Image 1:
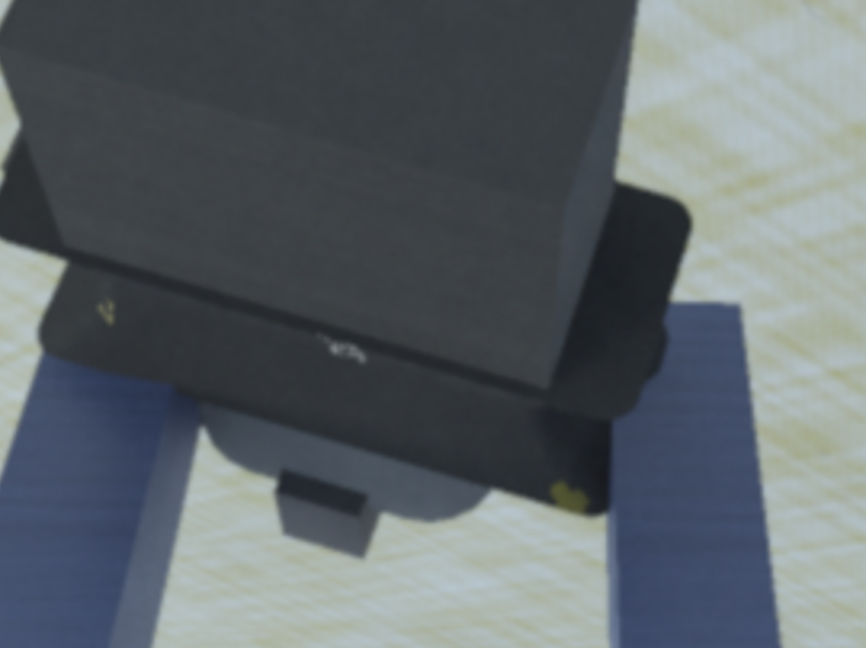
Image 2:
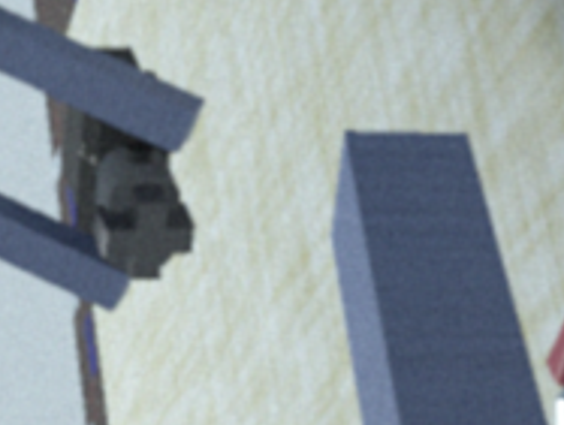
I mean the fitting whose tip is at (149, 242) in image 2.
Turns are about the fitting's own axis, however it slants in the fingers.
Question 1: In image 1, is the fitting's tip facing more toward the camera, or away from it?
Away
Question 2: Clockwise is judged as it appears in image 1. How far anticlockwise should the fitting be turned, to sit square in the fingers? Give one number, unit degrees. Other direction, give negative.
+16.1
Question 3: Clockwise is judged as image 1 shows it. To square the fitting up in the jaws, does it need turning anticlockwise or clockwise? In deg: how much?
Anticlockwise, 16.1 degrees
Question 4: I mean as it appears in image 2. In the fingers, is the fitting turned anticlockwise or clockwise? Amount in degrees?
Anticlockwise, 16.1 degrees
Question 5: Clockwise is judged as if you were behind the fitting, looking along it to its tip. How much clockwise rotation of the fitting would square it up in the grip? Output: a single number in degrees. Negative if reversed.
-16.1
